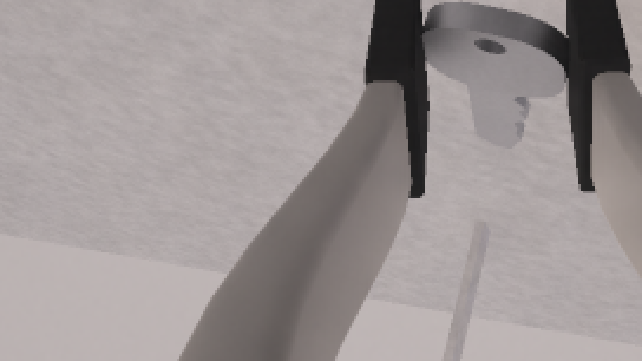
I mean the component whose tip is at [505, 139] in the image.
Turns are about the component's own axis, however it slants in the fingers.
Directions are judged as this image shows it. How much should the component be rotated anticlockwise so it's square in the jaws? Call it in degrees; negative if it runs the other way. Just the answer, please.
16
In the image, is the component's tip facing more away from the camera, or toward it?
Away
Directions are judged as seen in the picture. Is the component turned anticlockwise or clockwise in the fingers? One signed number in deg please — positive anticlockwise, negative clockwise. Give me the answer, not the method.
-16
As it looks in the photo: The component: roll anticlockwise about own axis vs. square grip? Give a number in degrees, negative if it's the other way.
-16
